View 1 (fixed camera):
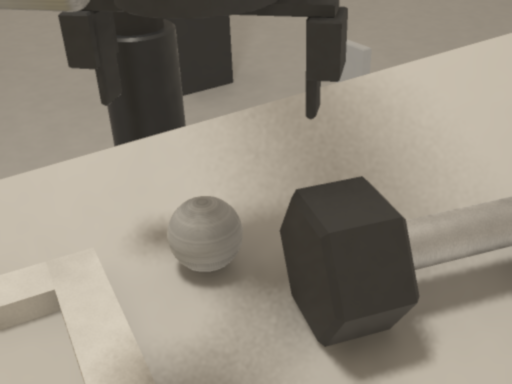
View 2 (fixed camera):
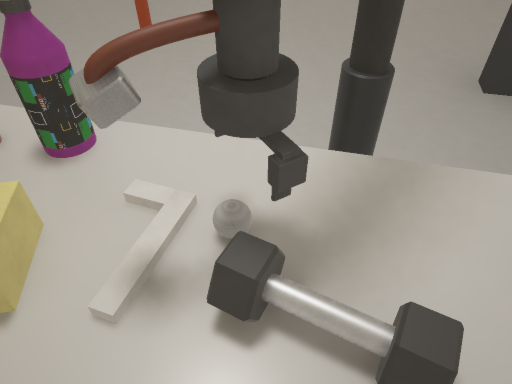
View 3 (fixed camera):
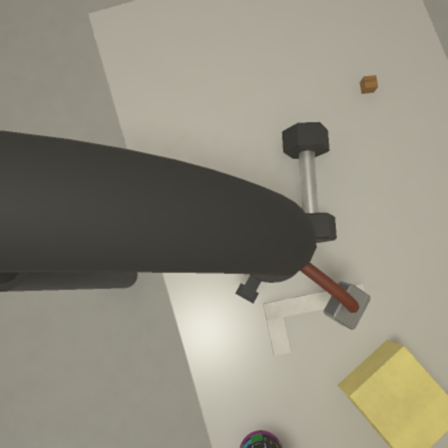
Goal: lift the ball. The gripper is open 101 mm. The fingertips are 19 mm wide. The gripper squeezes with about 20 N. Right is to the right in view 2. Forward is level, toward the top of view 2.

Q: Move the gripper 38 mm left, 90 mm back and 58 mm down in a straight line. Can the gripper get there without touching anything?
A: No.
